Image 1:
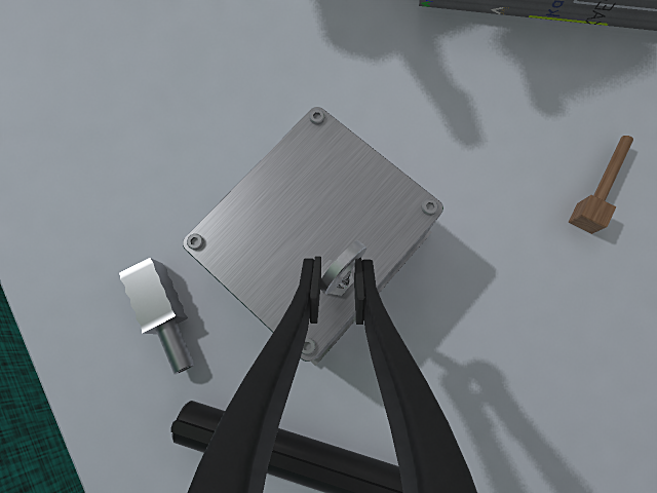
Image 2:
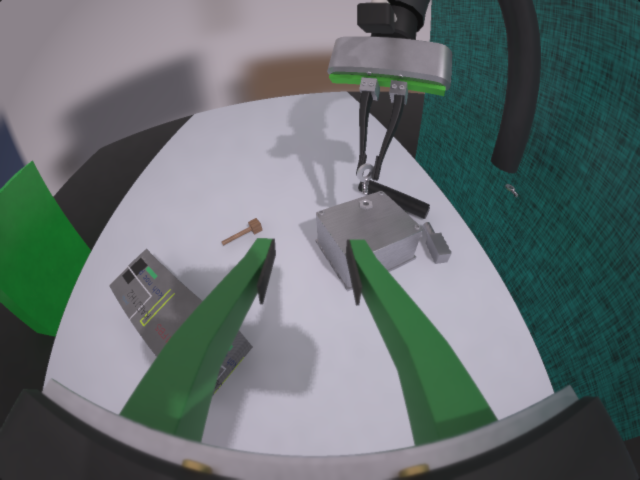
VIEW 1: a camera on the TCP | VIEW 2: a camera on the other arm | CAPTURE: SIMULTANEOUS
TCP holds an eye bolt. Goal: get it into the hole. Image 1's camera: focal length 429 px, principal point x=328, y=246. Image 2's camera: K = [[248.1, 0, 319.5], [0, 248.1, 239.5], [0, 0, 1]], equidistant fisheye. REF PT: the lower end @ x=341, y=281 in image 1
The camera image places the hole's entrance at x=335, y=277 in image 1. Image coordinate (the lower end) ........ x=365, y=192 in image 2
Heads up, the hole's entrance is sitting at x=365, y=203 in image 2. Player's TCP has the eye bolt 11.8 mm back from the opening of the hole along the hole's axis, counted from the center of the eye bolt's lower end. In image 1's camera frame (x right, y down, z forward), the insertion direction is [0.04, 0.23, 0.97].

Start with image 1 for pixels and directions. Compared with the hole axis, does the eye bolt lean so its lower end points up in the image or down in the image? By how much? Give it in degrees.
Down, 2°

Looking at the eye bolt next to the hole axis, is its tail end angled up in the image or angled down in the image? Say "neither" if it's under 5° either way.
neither

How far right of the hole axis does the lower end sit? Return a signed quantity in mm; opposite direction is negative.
+2.7

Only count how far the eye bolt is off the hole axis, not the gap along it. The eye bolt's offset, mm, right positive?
2.7 mm

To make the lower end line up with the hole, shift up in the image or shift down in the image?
Up
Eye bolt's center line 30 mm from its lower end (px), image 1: x=342, y=264
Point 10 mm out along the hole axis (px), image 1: x=334, y=273
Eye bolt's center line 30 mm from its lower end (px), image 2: x=366, y=168
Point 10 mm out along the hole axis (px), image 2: x=366, y=196
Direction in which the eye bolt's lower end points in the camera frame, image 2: [0.08, 0.67, 0.73]
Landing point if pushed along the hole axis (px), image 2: x=364, y=201
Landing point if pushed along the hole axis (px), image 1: x=341, y=285
